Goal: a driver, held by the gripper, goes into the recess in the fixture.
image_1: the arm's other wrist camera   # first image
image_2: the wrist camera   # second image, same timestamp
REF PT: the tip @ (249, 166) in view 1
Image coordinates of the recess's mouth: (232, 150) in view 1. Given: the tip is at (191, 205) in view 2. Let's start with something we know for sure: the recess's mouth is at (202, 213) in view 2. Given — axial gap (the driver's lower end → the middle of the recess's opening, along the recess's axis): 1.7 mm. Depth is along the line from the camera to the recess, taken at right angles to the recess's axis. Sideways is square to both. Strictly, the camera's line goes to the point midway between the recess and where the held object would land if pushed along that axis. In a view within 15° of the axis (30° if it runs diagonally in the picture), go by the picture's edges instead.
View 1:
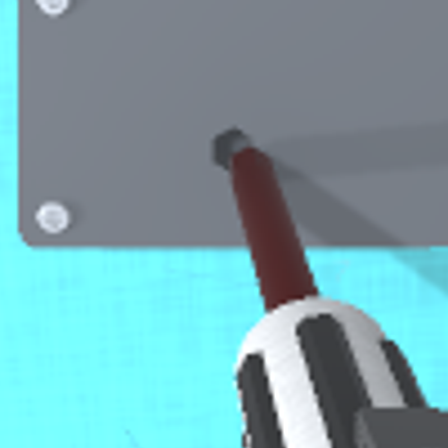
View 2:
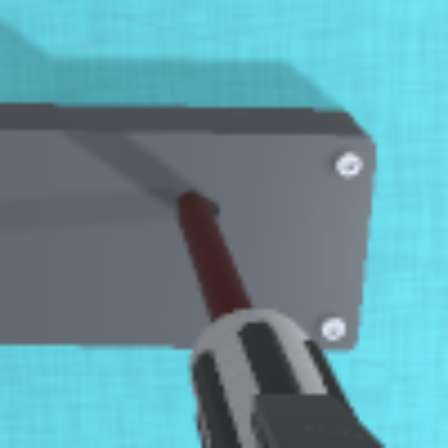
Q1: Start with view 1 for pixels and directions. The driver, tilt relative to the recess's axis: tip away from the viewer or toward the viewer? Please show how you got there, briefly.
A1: Tip at (249, 166)
50 mm back along its center line: (284, 278)
If it were straight, that would be at (300, 282)
The difference has a component of 9.7 px toward the viewer
At about 7.37 px/mm, that's 9.7 / 7.37 = 1.3 mm
Its back end leans asin(1.3 / 50) = 1° that way, so its tip points away from the viewer
=> away
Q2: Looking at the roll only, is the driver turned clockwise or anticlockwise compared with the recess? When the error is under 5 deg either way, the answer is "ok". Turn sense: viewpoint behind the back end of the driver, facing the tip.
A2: ok
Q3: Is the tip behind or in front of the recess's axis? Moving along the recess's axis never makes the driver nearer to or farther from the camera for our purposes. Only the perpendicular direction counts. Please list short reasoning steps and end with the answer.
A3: View 1: tip at (249, 166), recess at (232, 150)
View 2: tip at (191, 205), recess at (202, 213)
Let g be the gap along the axis, d the offset away from view 1's camera, and s the offset to the right in view 1
s ≈ 1.3 mm
In view 1 it looks 3.3 mm out along the axis: 0.31 g + 0.95 d - 0.01 s = 3.3
In view 2 it looks -2.1 mm out along the axis: 0.29 g - 0.95 d + 0.12 s = -2.1
Solving: g = 1.8 mm, d = 2.9 mm
=> behind
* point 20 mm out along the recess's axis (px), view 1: (249, 189)
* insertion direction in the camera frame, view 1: [-0.04, -0.37, 0.93]
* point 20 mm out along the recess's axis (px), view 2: (210, 243)
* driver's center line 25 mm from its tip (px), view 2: (205, 244)
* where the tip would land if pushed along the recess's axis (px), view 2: (190, 202)
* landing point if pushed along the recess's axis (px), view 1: (247, 162)
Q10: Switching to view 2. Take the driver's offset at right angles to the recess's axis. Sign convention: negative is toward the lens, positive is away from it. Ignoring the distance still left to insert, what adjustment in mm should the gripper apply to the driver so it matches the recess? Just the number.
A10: 2.7
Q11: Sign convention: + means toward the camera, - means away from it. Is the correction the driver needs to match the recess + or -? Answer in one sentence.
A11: The correction is -.
